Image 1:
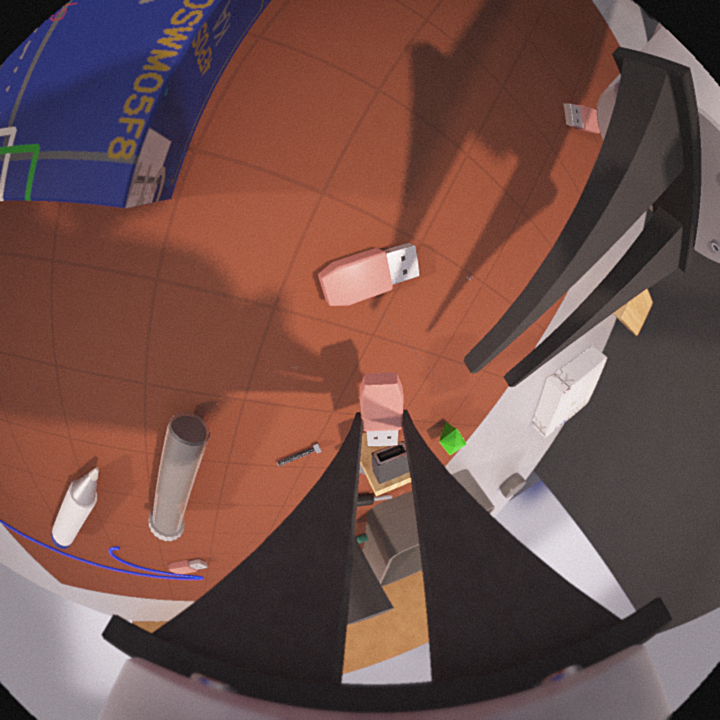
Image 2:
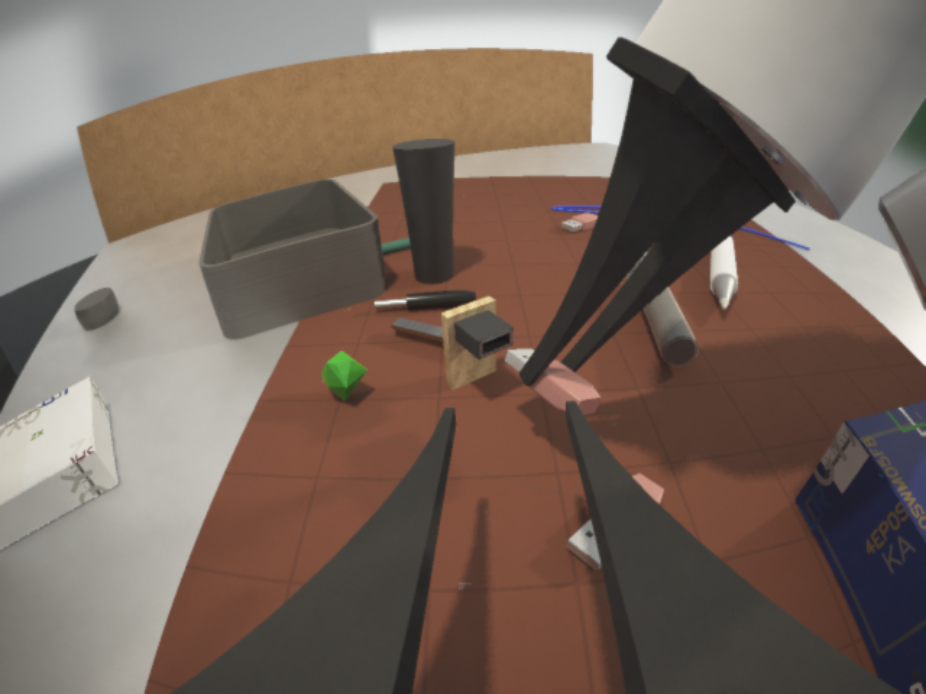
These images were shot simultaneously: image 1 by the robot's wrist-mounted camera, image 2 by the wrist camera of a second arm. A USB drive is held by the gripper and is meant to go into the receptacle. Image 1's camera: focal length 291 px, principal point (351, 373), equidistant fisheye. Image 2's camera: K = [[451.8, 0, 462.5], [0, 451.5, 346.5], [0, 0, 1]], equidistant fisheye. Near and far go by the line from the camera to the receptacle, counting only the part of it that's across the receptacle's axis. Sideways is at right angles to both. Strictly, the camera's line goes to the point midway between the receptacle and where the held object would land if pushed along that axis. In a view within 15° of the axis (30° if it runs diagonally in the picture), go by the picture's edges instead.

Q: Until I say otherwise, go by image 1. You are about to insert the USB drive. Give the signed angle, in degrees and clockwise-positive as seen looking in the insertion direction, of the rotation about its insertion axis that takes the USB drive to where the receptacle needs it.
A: -22.1°

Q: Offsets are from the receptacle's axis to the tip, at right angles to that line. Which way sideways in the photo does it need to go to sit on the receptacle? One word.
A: right

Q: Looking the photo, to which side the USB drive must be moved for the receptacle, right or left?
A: Right
